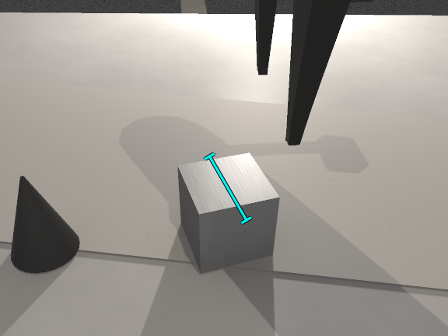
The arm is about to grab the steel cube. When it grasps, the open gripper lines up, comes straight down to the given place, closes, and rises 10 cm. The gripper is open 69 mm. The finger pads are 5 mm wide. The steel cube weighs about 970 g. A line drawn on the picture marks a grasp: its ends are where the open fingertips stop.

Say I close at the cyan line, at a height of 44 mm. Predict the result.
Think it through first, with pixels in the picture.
Open fingertips: (209, 156) and (246, 220)
Way in: clear.
The fingers overlap it by 6 mm from their tips.
Width at the pads: 49 mm
Once gripped, the pads press on it head-on.
Weight: about 970 g
Center of mass: (225, 210), 1 mm horizontally from the middle of where it's gripped
The pads can hold that.
Answer: It's held firmly, and lifts cleanly.
